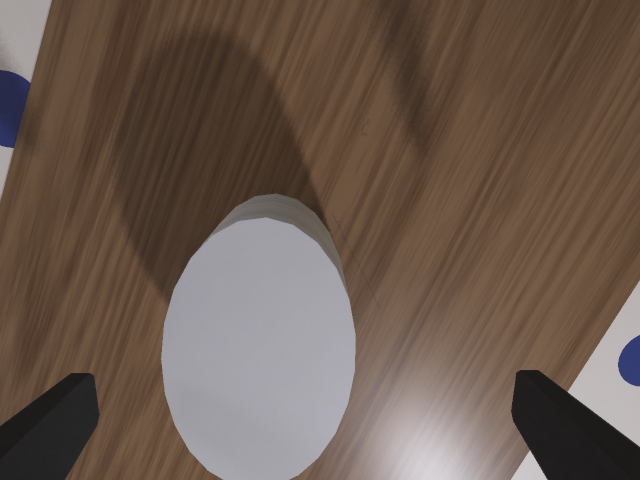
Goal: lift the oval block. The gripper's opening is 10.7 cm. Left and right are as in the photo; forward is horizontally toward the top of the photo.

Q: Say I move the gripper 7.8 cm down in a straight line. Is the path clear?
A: No.
